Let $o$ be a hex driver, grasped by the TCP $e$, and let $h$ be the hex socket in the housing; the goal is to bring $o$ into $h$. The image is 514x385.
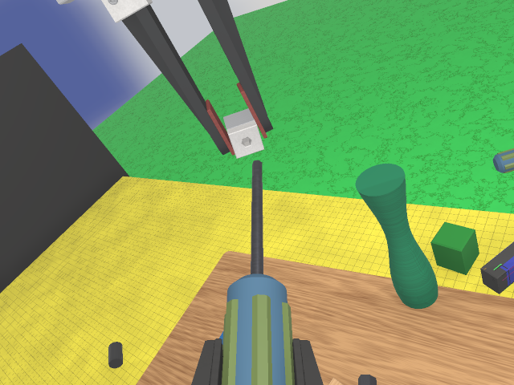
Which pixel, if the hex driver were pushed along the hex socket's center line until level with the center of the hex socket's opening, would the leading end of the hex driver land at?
(248, 140)

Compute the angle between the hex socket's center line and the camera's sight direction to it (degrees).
24.4 degrees

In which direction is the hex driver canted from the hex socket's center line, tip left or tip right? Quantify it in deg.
right, 14.3 degrees

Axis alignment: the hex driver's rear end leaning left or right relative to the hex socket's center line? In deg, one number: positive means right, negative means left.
-14.3

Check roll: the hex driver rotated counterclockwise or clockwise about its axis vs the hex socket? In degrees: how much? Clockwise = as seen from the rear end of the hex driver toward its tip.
Hard to tell from this view: somewhere between 21.0 degrees clockwise and 8.0 degrees counterclockwise. A closer look or another angle would help.

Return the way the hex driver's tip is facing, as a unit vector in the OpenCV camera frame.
[0.00, -0.73, 0.68]

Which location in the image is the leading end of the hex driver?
(257, 163)

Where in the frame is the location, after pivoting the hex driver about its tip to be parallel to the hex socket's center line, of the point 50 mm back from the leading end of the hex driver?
(280, 224)

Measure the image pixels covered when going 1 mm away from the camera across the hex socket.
1.8

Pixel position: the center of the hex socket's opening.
(246, 142)

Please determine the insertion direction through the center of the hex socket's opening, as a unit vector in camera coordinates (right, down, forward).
[-0.17, -0.50, 0.85]

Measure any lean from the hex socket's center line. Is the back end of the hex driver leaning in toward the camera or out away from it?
away

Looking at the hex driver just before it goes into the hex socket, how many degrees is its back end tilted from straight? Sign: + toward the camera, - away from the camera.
-13.0°
